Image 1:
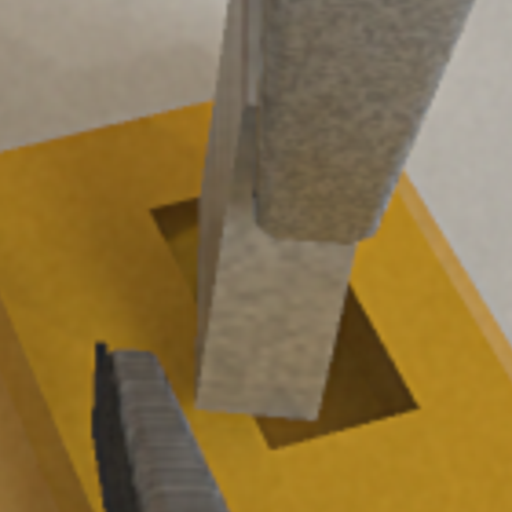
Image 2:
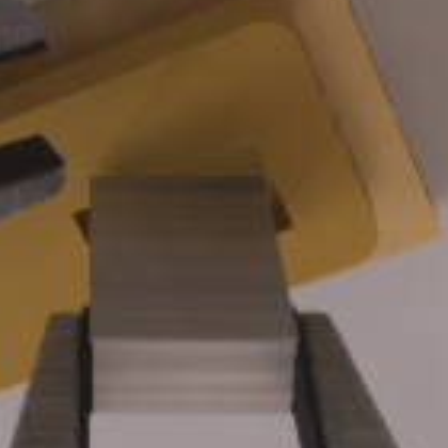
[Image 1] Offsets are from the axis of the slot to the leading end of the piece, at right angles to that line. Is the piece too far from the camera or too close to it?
Too close to the camera, by 1.2 mm.
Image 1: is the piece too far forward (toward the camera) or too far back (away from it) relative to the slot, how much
too far forward, 1.2 mm
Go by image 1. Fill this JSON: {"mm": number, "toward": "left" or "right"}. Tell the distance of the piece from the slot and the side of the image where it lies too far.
{"mm": 1.8, "toward": "left"}
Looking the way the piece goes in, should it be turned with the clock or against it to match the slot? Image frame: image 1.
Against it
